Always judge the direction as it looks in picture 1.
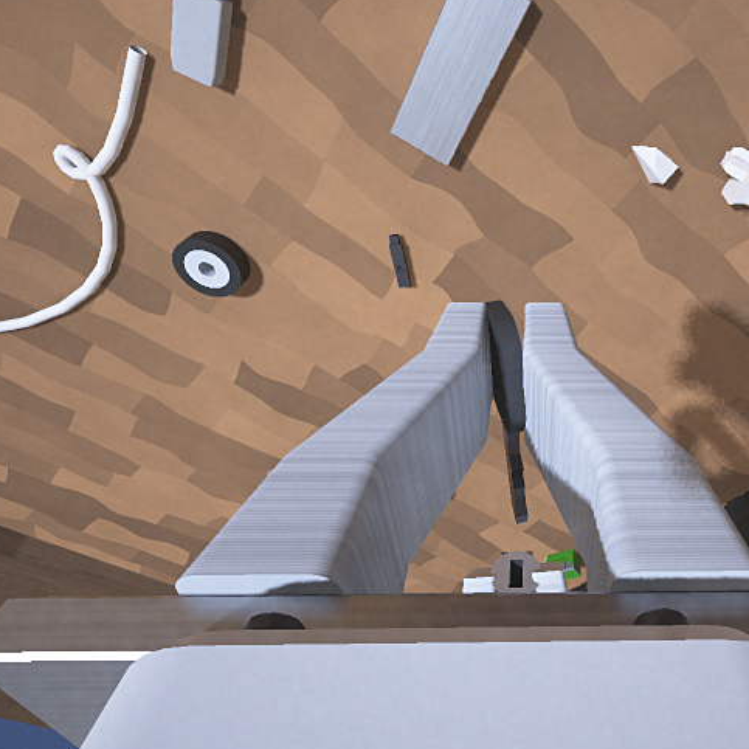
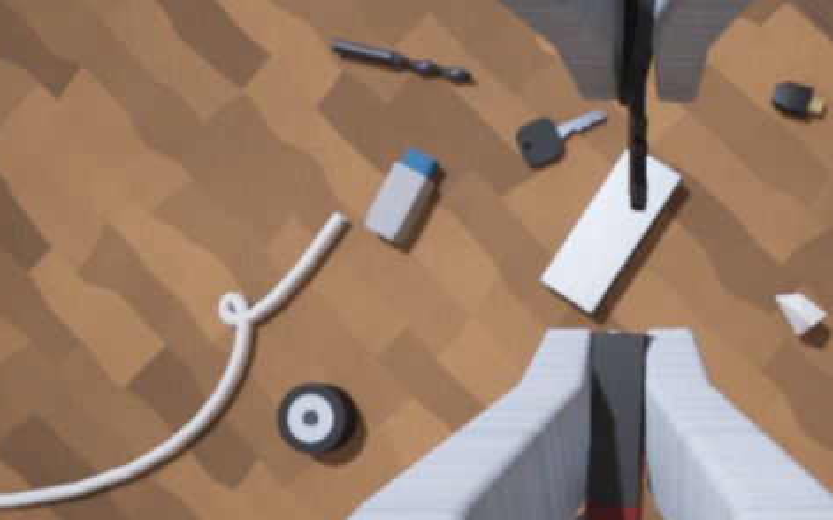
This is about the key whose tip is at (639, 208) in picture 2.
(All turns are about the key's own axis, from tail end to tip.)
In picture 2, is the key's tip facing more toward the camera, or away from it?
toward

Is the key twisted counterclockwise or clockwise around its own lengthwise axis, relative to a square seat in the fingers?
counterclockwise
